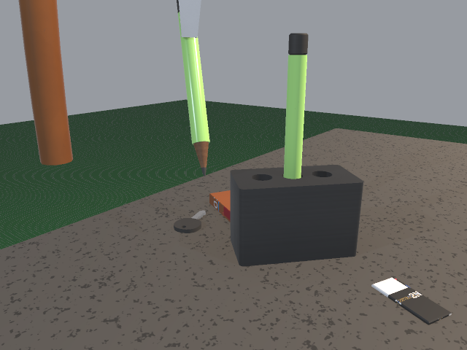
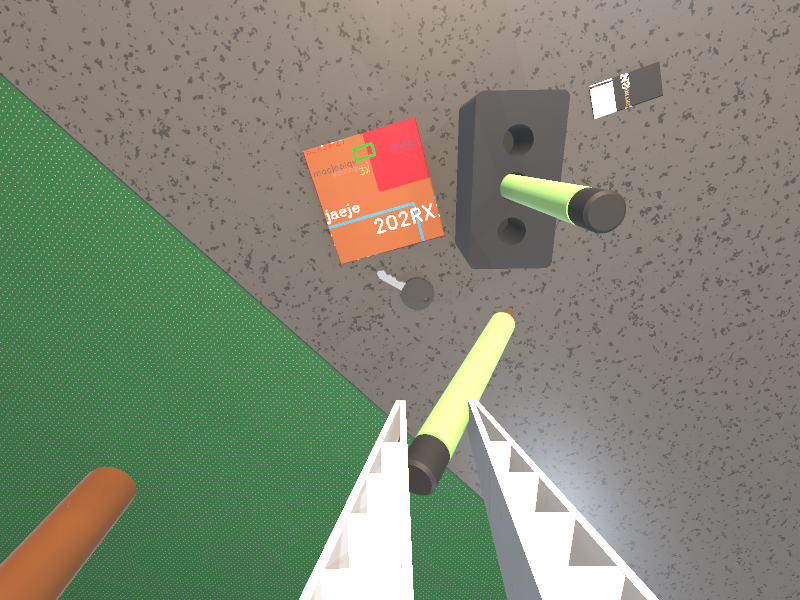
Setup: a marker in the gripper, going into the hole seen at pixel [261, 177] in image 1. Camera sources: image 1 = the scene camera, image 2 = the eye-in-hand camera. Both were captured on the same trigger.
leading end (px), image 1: [204, 175]
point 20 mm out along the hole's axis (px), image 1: [262, 149]
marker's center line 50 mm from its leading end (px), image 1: [196, 105]
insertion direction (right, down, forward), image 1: [0.00, 0.95, 0.30]
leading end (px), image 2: [511, 307]
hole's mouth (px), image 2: [511, 231]
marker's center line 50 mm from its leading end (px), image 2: [488, 348]
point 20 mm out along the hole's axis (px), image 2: [522, 239]
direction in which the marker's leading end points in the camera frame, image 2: [0.43, -0.35, 0.83]
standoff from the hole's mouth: 4 mm
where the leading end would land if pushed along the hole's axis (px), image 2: [509, 304]
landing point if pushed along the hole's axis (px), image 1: [204, 181]
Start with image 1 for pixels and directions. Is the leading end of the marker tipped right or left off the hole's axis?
right
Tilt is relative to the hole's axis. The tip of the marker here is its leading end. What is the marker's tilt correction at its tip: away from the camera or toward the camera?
The tip needs 25° away from the camera.
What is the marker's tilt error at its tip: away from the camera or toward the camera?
The tip is off by 25° toward the camera.
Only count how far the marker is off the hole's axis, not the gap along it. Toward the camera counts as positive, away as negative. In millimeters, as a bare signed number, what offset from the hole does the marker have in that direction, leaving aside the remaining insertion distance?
9
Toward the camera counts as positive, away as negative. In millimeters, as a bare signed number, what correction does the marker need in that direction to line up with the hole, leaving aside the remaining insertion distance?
-9
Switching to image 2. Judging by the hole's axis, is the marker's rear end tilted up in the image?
no
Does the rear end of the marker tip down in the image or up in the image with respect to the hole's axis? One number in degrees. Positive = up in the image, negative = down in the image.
-3
